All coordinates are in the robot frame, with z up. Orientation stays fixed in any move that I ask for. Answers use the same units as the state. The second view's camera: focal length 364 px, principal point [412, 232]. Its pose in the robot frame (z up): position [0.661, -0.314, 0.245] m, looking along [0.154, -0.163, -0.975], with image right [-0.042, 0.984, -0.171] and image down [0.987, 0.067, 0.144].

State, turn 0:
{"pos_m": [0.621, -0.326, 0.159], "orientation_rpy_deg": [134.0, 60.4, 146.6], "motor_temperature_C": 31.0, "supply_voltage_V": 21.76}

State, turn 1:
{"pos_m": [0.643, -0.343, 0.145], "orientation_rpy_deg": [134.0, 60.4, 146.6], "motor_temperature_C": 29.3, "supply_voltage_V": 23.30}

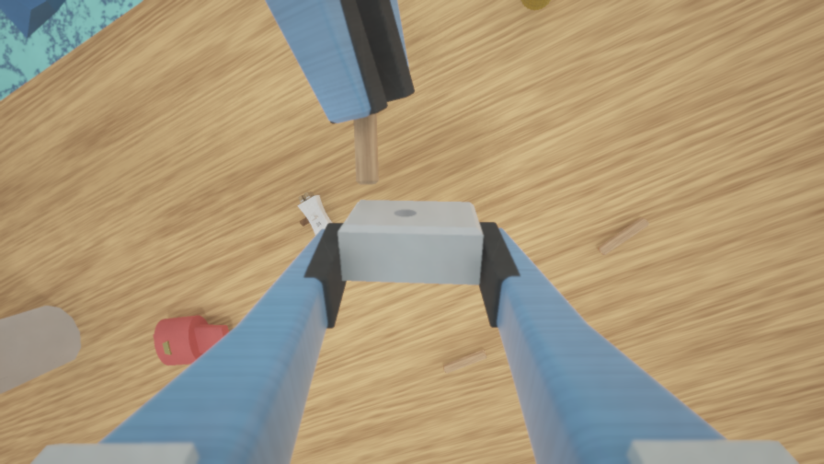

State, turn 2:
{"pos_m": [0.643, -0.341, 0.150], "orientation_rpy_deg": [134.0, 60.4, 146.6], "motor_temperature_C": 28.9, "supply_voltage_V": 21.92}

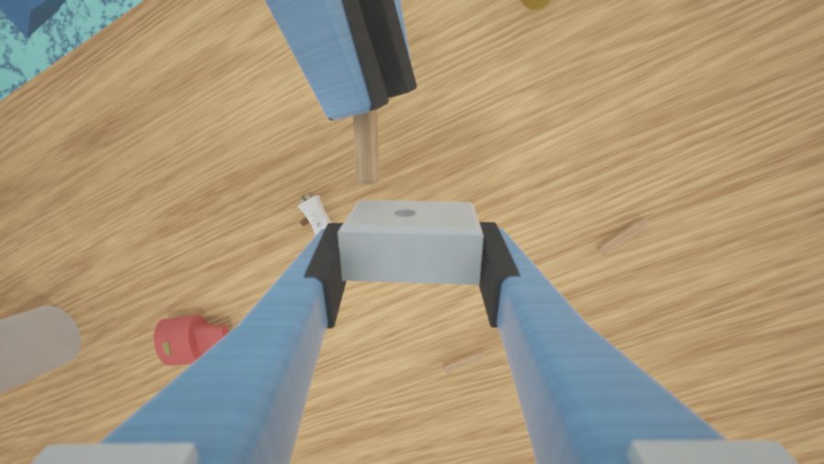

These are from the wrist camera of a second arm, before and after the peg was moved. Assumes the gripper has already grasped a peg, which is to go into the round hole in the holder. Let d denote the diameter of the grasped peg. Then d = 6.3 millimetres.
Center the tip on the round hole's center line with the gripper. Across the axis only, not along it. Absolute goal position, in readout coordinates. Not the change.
[0.642, -0.332, 0.144]
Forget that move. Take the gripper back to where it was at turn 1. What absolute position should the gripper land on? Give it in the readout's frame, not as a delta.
[0.643, -0.343, 0.145]
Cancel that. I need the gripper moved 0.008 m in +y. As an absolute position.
[0.643, -0.333, 0.150]
